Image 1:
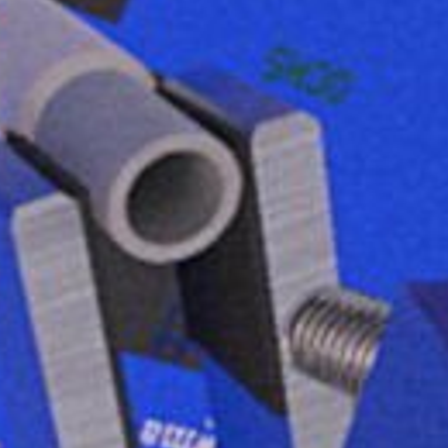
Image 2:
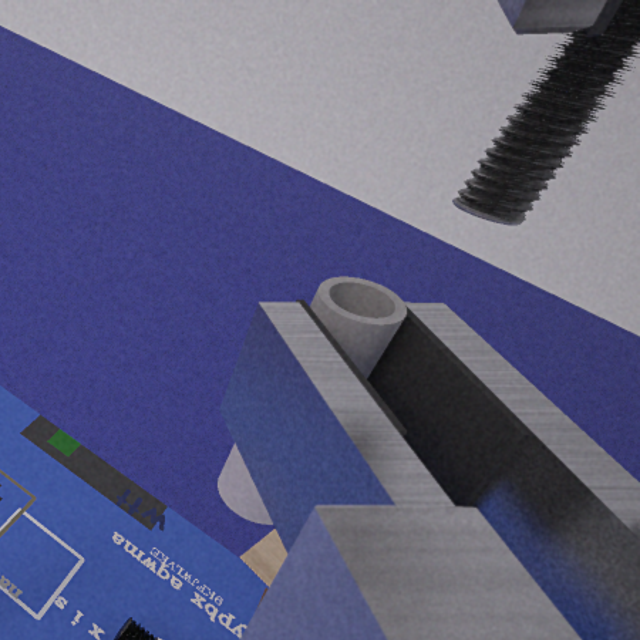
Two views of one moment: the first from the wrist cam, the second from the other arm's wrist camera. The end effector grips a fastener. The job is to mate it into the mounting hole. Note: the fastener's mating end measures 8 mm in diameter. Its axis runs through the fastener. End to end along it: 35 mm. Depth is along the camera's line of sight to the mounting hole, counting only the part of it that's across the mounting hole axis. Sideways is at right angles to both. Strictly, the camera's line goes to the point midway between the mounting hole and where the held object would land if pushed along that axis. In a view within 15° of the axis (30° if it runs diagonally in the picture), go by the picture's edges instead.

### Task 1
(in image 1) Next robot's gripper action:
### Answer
Tilt the fastener's tail end 11 deg down in the image, pivoting on its leading end. Shift the fastener 7.9 mm closer to the camera. Then guide it straight in.
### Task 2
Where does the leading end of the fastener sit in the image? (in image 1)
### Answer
[322, 329]
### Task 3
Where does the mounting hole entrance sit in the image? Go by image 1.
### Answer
[174, 198]
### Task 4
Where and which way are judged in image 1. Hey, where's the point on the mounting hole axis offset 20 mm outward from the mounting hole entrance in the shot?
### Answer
[274, 285]
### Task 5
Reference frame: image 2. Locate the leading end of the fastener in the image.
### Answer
[485, 213]
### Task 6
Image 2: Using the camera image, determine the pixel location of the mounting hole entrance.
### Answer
[361, 299]
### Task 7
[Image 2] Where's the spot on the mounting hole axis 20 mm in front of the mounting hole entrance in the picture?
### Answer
[430, 174]
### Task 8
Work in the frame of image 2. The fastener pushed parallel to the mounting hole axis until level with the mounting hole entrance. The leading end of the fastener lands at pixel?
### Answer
[412, 327]
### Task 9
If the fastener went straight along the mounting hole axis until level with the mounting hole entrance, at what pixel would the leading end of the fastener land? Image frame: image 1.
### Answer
[228, 247]
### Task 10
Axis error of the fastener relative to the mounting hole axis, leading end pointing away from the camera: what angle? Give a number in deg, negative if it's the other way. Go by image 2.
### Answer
-11
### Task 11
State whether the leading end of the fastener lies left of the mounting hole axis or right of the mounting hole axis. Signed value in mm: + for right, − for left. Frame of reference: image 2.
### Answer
7.6
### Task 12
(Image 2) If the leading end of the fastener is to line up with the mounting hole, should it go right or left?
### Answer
Left
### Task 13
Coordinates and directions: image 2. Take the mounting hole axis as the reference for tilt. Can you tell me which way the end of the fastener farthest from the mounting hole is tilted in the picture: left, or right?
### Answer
Right
